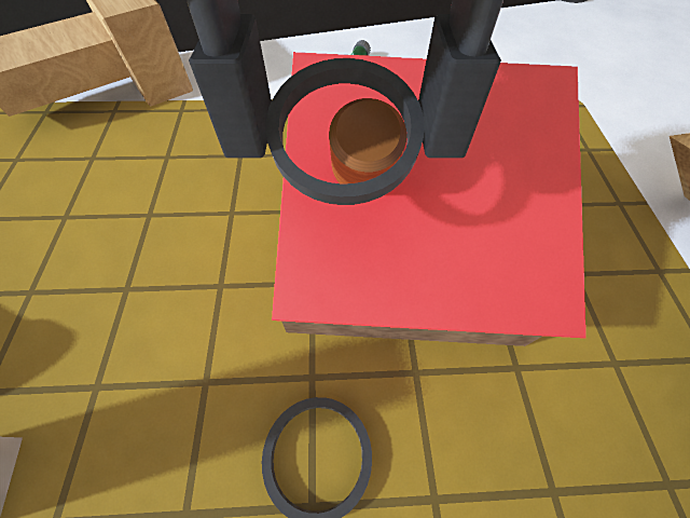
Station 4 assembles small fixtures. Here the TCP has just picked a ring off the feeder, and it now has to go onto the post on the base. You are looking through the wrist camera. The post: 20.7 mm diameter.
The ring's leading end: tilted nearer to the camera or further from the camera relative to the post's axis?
Nearer

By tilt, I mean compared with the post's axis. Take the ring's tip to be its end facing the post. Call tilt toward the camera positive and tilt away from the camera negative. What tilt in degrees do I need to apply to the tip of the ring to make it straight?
-7°

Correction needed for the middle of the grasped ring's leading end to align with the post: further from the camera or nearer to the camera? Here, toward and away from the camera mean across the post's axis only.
Further
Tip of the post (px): (368, 130)
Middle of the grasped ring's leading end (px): (344, 136)
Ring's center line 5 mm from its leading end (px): (344, 123)
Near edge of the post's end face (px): (366, 161)
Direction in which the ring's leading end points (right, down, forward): [0.00, 0.24, 0.97]
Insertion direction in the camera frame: [0.00, 0.12, 0.99]
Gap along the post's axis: 2.4 mm
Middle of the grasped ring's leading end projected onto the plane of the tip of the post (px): (345, 140)
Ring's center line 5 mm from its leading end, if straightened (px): (344, 125)
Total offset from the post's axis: 6.6 mm
